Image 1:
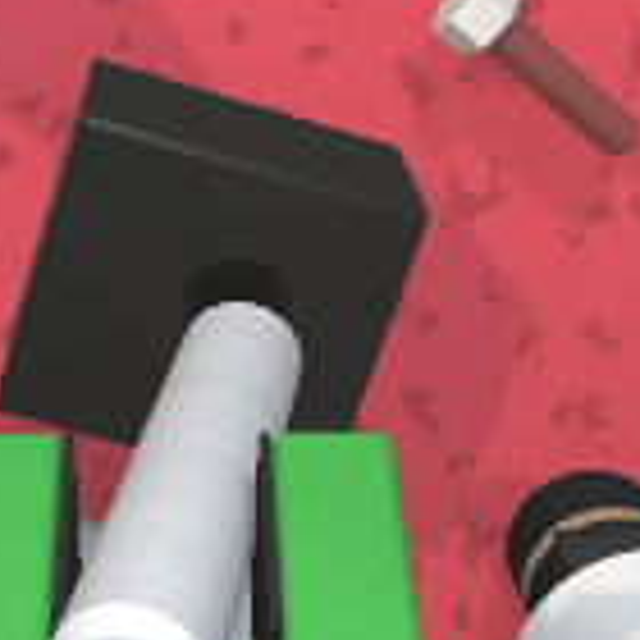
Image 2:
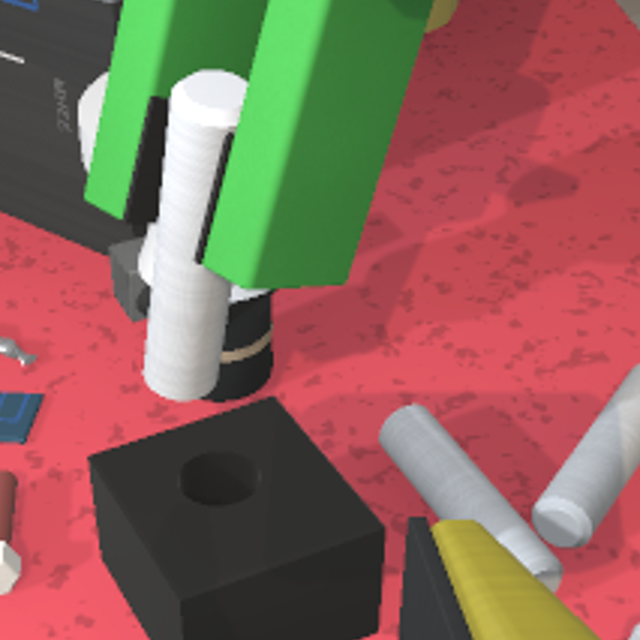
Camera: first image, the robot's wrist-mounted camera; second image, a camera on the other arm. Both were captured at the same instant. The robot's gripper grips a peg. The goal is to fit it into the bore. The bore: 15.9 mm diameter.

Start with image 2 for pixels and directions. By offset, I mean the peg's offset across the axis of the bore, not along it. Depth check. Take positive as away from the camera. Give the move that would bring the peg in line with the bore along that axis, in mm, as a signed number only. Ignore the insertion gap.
+6

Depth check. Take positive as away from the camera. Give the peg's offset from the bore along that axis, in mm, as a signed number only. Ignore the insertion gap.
-6

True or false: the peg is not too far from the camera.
True

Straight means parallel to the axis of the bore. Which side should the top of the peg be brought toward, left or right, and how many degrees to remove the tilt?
Left, 8°

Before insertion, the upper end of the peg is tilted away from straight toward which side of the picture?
Right

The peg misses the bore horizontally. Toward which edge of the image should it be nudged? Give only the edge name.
right

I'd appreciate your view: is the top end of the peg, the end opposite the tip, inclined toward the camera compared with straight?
Yes
